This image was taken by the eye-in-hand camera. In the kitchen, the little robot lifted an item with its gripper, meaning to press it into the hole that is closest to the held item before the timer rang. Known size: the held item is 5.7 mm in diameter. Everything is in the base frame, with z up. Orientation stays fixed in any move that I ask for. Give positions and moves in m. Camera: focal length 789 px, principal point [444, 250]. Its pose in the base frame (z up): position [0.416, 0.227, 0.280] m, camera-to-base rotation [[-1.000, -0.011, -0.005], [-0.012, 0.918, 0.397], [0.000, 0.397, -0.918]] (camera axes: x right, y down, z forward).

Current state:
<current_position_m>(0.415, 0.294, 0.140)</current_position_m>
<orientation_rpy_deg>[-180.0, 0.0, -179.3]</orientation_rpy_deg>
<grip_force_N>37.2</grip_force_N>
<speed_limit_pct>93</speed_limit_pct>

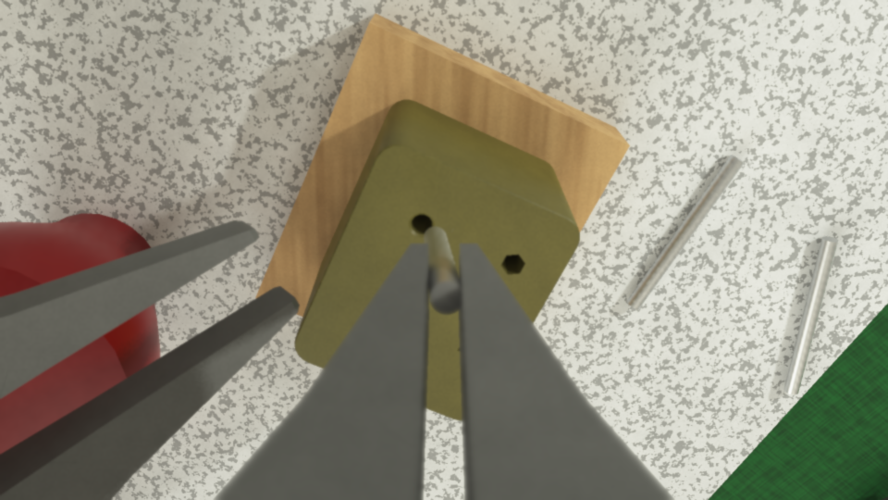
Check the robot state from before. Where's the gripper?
(0.415, 0.294, 0.140)
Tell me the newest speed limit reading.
93%
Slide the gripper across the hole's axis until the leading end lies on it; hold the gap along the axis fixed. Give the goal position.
(0.419, 0.298, 0.140)
